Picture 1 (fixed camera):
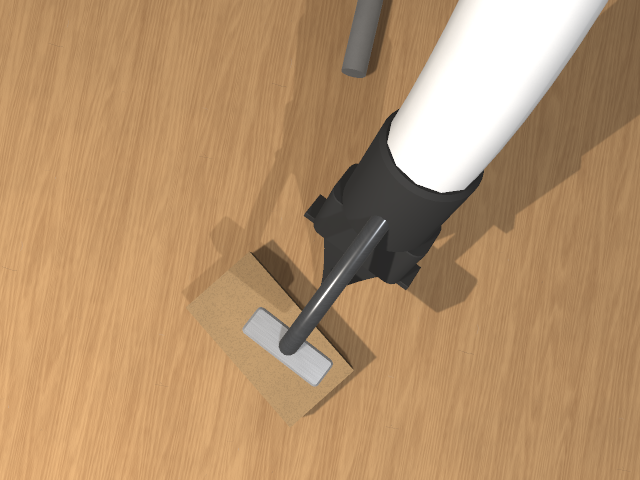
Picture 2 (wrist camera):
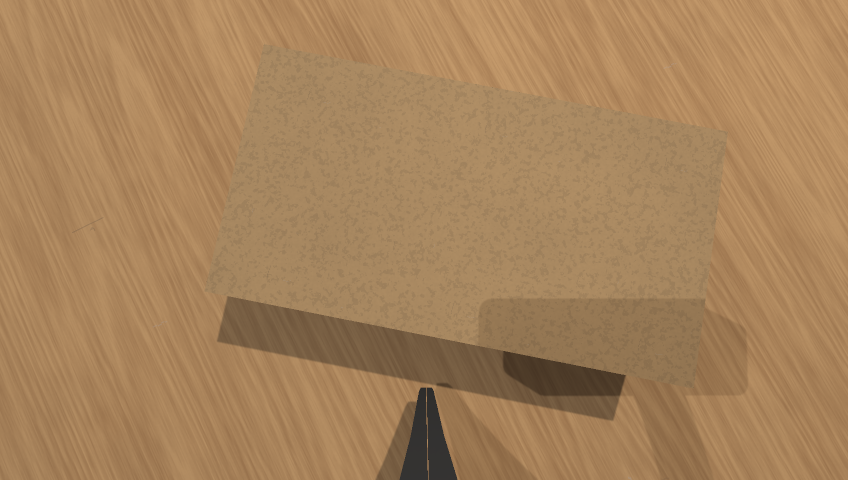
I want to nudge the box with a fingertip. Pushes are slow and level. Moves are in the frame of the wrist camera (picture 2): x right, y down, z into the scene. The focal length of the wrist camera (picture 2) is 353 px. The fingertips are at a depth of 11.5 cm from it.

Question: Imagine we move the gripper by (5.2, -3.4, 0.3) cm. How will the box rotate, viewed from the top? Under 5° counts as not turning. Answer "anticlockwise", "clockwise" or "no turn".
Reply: anticlockwise
